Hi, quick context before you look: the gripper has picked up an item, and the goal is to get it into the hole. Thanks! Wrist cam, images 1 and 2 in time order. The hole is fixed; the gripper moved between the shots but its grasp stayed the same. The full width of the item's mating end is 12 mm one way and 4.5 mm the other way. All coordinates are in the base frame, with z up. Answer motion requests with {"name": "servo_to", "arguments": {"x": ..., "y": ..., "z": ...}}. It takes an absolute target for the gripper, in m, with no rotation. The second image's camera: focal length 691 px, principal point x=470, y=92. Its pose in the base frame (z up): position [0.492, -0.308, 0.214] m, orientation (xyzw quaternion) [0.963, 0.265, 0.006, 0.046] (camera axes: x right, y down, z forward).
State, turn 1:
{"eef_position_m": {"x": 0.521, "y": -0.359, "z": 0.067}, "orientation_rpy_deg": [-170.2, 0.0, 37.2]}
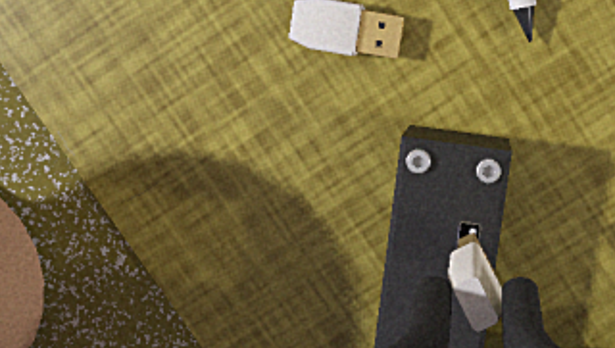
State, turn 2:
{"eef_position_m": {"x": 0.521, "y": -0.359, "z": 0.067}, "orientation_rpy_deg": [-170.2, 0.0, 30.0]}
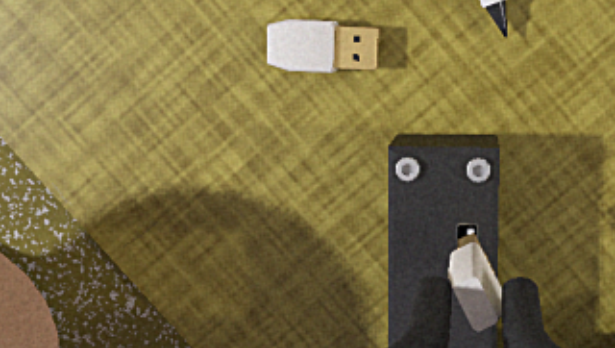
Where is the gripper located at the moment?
{"x": 0.521, "y": -0.359, "z": 0.067}
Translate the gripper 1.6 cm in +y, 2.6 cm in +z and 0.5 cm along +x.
{"name": "servo_to", "arguments": {"x": 0.526, "y": -0.343, "z": 0.093}}
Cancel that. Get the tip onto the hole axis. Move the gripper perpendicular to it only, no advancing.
{"name": "servo_to", "arguments": {"x": 0.519, "y": -0.360, "z": 0.067}}
